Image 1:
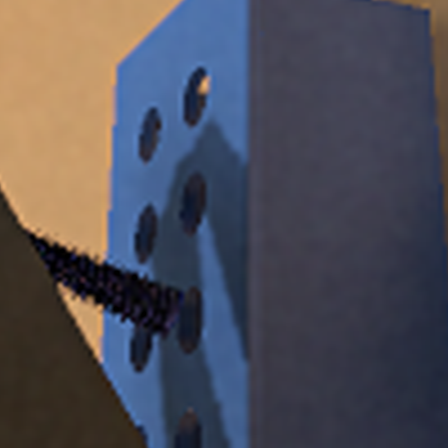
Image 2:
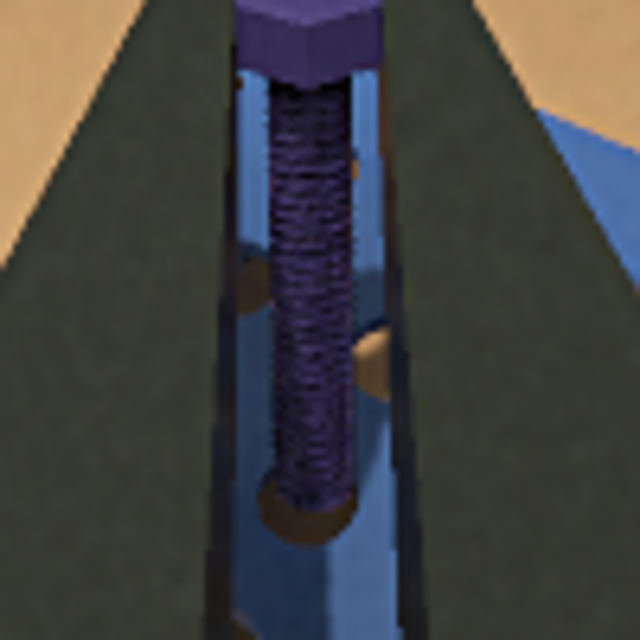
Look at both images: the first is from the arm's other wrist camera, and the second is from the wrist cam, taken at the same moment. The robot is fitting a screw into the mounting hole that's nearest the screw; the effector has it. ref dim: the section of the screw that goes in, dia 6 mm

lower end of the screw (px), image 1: [174, 315]
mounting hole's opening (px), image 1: [190, 320]
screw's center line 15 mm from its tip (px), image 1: [47, 260]
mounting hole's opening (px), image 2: [308, 497]
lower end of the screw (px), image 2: [315, 484]
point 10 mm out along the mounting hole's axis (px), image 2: [306, 421]
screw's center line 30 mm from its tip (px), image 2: [309, 118]
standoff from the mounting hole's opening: 0.22 cm
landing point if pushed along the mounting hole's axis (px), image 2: [315, 500]
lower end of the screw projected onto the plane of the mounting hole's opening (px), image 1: [192, 318]
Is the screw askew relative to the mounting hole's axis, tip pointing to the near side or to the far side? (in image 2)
near side
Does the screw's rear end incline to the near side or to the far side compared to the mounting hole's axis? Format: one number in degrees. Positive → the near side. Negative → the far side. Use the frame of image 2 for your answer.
-20
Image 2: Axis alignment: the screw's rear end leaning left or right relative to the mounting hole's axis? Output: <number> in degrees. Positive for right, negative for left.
0
